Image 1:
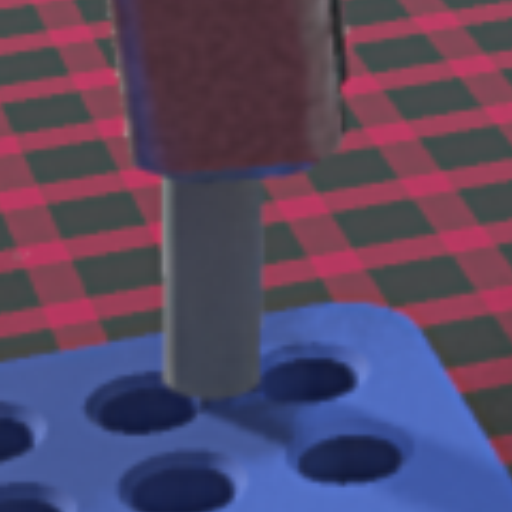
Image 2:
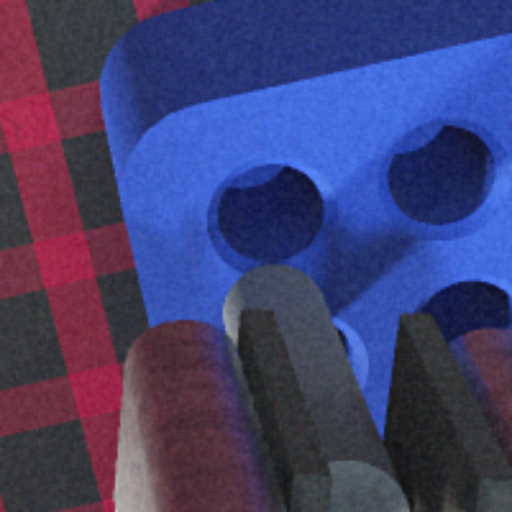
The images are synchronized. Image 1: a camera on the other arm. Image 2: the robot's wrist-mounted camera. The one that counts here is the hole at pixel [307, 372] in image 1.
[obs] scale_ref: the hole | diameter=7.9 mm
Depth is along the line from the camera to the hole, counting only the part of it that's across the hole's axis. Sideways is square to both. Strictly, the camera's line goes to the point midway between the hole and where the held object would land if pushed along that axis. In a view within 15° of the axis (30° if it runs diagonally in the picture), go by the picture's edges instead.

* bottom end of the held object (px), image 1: [212, 376]
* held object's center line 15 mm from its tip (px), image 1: [212, 199]
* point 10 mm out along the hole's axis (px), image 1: [298, 258]
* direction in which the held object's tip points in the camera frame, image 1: [-0.03, 0.92, 0.40]
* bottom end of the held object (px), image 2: [273, 312]
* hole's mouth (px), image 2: [272, 218]
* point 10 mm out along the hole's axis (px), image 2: [297, 281]
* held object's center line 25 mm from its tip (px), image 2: [330, 479]
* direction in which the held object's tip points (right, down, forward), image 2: [0.01, -0.20, 0.98]
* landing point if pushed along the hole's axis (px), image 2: [272, 309]
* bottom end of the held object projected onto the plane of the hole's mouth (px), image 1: [213, 381]
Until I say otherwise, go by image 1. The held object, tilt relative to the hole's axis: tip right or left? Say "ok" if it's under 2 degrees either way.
left
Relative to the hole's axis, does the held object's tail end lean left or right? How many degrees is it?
right, 5 degrees
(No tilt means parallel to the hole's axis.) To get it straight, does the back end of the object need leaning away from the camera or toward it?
Toward the camera
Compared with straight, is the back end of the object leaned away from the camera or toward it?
Away from the camera
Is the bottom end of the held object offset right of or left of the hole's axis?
left
